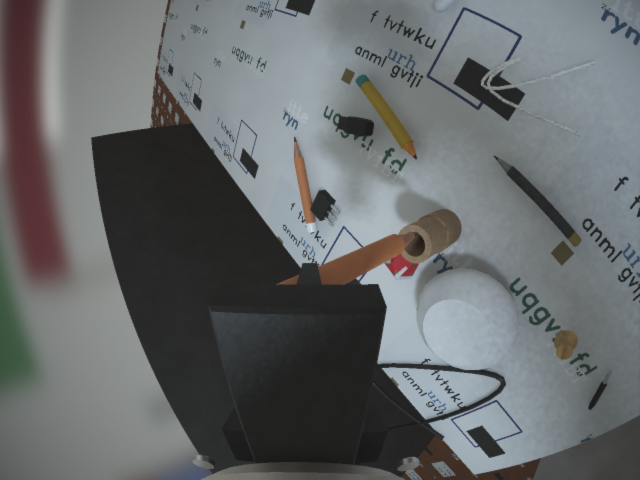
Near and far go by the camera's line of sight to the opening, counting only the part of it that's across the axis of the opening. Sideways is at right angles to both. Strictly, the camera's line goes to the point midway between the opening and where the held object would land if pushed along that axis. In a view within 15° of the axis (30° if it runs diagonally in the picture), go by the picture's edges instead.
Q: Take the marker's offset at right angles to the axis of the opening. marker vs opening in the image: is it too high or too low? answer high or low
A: high
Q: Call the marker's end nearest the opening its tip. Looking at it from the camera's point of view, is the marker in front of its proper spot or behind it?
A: front
